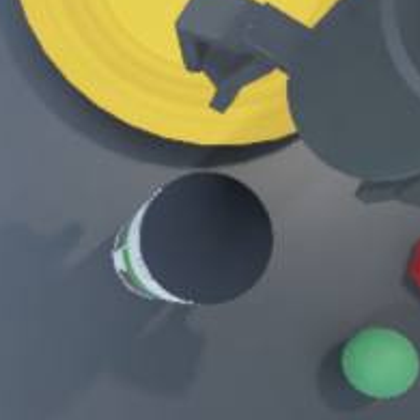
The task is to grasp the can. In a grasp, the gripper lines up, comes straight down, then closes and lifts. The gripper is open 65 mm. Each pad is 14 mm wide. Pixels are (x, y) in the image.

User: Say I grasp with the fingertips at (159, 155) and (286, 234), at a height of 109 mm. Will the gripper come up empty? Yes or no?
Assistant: Yes
